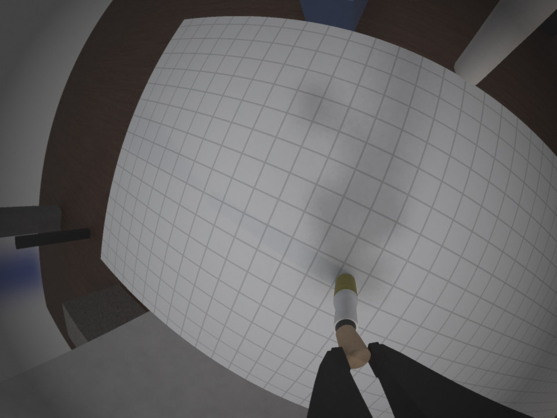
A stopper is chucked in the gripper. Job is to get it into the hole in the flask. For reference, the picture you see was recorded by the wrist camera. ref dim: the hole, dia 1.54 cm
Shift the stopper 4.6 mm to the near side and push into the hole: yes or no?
No. That move goes the wrong way. Swing the stopper's rear end 15° left, pivoting on its tip. Shift the stopper 4.6 mm to the far side. Then guide it straight in.

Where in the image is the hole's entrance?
[345, 328]

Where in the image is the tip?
[345, 332]

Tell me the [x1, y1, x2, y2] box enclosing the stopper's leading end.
[335, 324, 354, 340]

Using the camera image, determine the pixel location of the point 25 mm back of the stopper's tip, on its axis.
[355, 355]

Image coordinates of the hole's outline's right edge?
[356, 327]

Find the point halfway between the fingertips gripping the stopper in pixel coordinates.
[354, 352]

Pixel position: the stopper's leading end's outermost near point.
[345, 324]

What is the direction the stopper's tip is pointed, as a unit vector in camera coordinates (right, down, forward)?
[0.02, -0.03, 1.00]

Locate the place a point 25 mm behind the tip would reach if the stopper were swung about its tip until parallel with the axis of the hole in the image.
[344, 356]

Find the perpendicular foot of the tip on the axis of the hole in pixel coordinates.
[345, 338]

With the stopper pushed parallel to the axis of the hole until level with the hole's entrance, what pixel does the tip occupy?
[345, 322]
